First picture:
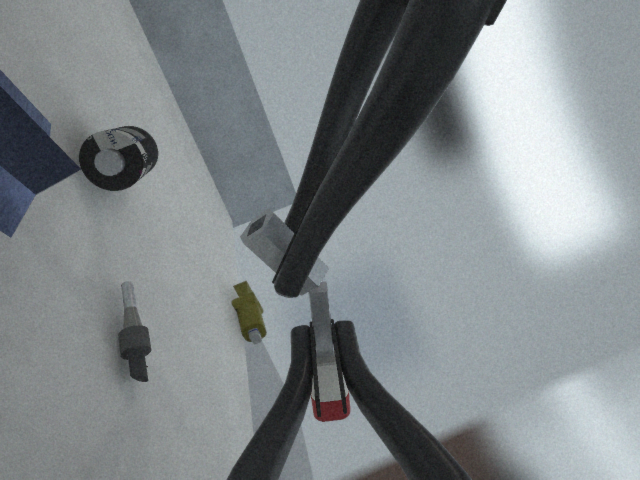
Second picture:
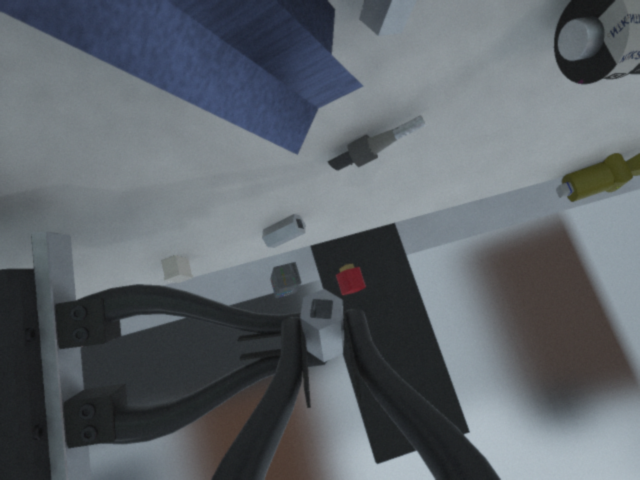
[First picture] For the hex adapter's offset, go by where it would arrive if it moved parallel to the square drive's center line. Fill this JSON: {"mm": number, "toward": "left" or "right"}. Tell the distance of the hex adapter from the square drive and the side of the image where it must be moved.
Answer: {"mm": 1, "toward": "right"}
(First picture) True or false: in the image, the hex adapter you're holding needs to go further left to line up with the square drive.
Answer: False
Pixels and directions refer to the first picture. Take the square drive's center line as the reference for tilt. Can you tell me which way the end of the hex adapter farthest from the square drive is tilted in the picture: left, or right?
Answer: Left
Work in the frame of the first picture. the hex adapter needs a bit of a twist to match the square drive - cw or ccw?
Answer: ccw
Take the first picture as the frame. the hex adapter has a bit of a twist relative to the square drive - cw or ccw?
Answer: cw
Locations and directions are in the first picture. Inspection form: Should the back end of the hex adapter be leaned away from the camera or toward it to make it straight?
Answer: The back end should be leaned 4° away from the camera.
